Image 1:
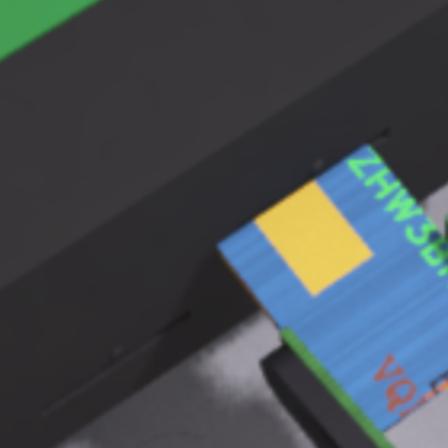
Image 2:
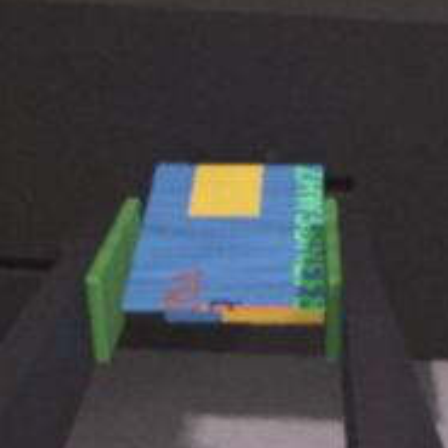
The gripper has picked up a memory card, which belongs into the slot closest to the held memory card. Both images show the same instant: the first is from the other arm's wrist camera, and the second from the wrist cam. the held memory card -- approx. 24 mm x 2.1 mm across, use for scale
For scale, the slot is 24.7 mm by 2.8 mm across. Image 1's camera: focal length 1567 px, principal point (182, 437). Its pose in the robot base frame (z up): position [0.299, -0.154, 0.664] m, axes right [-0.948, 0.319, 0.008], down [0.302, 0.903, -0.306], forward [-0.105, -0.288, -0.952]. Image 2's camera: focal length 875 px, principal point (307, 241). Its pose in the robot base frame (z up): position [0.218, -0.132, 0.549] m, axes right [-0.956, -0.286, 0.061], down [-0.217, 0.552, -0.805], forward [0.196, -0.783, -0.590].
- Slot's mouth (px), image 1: (313, 181)
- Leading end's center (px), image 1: (292, 197)
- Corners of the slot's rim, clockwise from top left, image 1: (237, 226), (388, 128), (385, 138), (236, 236)
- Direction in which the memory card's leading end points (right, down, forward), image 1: [-0.58, -0.78, 0.24]
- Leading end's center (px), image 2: (240, 170)
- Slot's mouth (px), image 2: (270, 182)
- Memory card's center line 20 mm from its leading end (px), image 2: (230, 254)
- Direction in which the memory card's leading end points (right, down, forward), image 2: [0.00, -0.60, 0.80]
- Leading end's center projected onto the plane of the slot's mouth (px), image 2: (240, 166)
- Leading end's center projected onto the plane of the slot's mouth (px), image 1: (287, 191)
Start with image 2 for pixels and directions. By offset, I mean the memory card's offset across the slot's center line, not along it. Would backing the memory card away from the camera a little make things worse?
No
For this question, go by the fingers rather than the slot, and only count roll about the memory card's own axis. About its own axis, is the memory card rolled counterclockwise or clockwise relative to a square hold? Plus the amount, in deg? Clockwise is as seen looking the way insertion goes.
1° clockwise
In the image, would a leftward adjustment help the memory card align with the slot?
No
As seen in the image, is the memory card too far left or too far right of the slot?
Too far left
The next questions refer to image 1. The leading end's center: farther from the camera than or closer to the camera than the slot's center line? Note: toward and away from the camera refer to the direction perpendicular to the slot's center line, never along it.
Closer
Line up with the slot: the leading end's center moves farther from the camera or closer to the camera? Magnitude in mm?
4 mm farther
